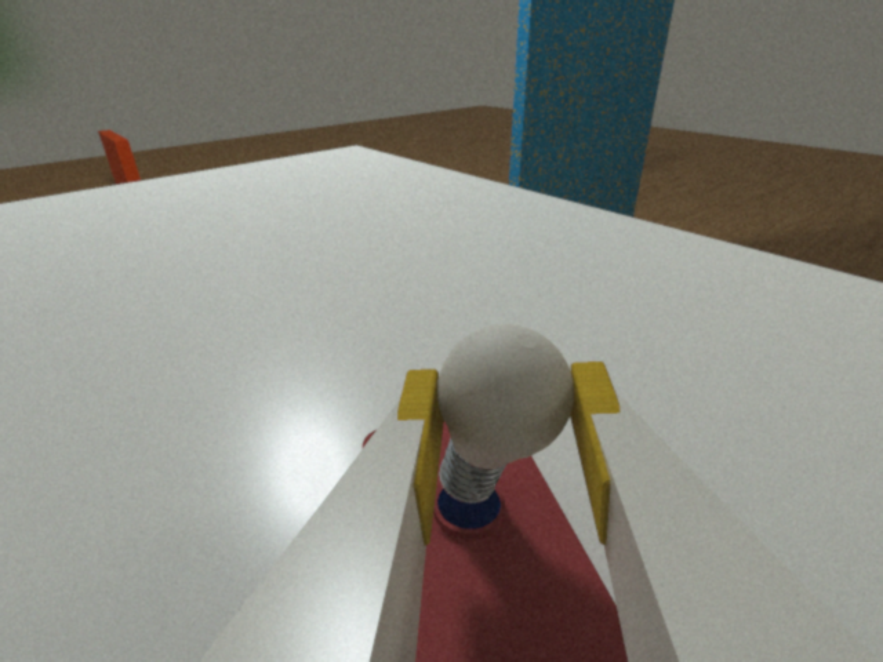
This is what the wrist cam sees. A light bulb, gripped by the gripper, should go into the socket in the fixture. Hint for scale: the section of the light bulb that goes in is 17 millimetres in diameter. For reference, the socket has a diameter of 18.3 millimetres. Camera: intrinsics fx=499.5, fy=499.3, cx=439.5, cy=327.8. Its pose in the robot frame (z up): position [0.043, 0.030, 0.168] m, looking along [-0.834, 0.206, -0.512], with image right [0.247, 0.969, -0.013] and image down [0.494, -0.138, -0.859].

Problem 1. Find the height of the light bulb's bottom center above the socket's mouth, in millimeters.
5.2 mm
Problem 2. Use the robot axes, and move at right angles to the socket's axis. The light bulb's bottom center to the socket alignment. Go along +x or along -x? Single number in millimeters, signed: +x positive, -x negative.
3.9
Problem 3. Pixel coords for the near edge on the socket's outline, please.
[468, 529]
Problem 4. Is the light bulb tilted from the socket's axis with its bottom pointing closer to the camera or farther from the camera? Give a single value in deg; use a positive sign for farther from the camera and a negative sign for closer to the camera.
6
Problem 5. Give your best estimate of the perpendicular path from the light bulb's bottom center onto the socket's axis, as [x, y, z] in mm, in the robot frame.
[3.9, -0.3, 0.0]
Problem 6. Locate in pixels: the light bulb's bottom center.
[466, 479]
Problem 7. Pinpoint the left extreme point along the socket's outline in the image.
[437, 500]
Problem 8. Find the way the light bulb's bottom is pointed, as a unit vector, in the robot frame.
[-0.18, -0.20, -0.96]
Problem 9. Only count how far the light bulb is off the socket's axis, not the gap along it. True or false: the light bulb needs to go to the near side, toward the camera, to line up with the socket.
True
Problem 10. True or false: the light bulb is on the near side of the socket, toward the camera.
False
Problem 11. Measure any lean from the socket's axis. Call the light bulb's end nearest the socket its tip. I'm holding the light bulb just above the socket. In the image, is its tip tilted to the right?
No
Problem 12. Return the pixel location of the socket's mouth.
[469, 502]
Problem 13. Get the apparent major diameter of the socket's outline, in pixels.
63 px
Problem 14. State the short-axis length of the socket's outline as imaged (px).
51 px
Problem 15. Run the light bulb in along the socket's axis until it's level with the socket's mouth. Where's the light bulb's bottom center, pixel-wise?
[466, 491]
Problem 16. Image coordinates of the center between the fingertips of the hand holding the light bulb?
[504, 392]
